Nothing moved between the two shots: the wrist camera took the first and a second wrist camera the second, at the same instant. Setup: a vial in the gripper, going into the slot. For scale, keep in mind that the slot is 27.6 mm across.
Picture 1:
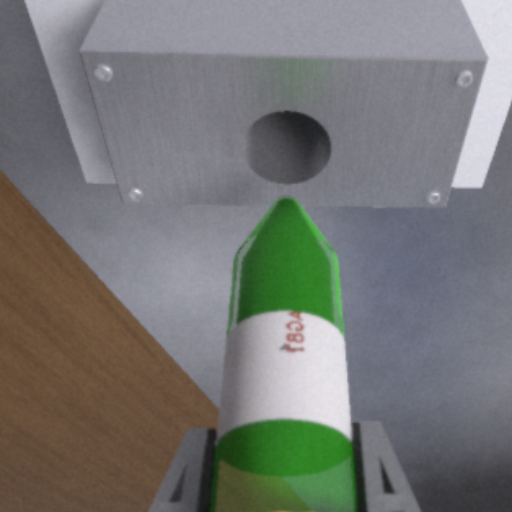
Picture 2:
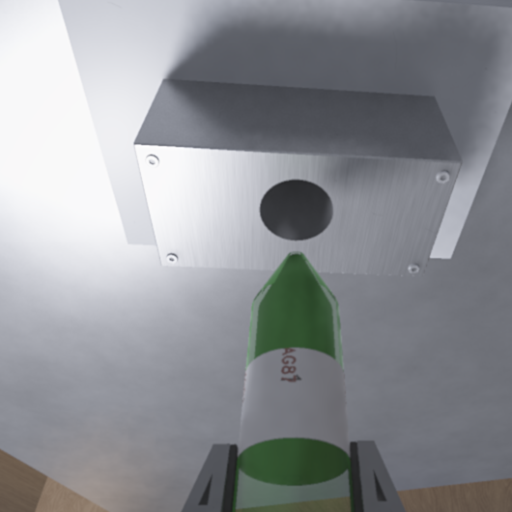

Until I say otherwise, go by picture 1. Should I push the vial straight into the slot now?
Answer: Yes. It's lined up and straight, so slide it straight in.
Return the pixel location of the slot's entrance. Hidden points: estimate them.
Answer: [287, 149]
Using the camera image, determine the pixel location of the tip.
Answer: [286, 204]
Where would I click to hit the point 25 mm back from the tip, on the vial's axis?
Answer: [286, 270]
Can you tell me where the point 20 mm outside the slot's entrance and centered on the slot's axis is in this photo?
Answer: [286, 191]
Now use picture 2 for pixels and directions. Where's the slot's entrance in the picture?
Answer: [296, 211]
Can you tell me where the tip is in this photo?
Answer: [296, 258]
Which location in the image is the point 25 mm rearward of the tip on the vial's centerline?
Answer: [295, 313]
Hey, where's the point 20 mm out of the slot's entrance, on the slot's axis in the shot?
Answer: [296, 246]
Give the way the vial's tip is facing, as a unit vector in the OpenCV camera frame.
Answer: [-0.01, -0.75, 0.66]
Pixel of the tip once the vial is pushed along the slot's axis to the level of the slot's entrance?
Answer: [296, 212]
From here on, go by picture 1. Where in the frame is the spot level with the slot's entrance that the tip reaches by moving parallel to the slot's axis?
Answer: [287, 149]
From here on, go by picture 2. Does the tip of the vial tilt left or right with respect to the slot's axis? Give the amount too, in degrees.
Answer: 0.0 degrees
